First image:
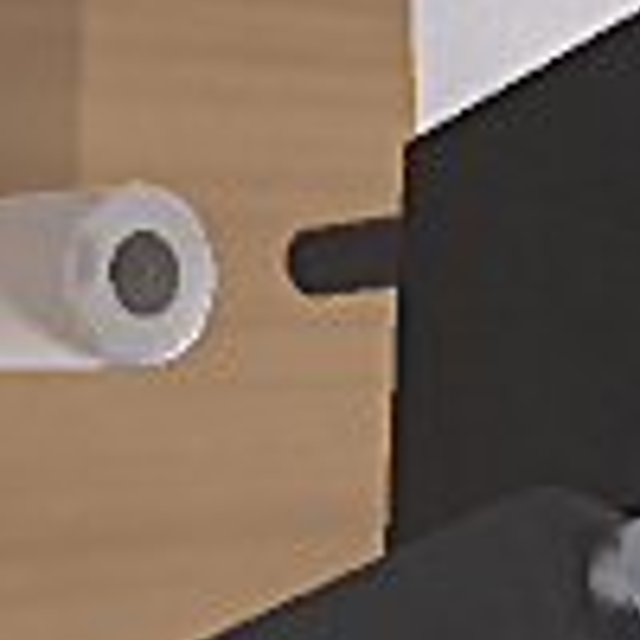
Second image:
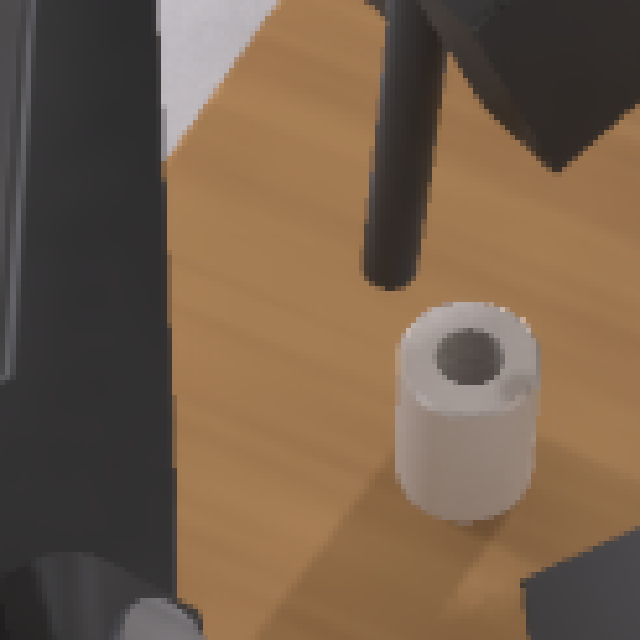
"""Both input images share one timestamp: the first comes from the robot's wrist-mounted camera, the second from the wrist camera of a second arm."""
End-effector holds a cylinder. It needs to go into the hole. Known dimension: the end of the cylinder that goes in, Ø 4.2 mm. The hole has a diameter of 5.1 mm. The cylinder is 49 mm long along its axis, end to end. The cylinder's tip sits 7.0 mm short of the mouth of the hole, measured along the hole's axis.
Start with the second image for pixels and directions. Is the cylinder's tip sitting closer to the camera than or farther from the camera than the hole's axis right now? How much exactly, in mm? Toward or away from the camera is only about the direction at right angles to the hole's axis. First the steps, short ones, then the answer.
The second image: tip at (389, 270), hole at (469, 357)
The first image: tip at (308, 263), hole at (145, 273)
Let g be the gap along the axis, d the offset away from the second image's camera, and s the offset to the right in the second image
s ≈ -6.1 mm
In the second image it looks 5.9 mm out along the axis: 0.57 g + 0.82 d + 0.02 s = 5.9
In the first image it looks 0.0 mm across the axis (down is positive): 0.93 d + 0.37 s = 0.0
Solving: g = 7.1 mm, d = 2.4 mm
So: farther, 2.4 mm
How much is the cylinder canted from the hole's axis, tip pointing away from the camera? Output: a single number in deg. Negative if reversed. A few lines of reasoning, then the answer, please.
If it were straight, the cylinder would be seen about 37° from end-on
It's seen about 33° from end-on
Its tail end leans 37 - 33 = 4° closer to the camera, so its tip points farther from the camera
So: 4
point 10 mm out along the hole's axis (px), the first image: (252, 266)
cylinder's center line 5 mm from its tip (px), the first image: (358, 256)
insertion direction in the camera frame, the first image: [-0.75, 0.01, 0.66]
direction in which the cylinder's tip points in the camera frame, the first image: [-0.69, 0.05, 0.73]
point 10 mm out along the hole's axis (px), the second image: (474, 276)
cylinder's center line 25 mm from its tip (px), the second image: (415, 59)
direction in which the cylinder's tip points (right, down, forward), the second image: [-0.06, 0.45, 0.89]
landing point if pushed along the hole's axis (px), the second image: (388, 327)
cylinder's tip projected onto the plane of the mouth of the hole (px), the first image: (233, 268)
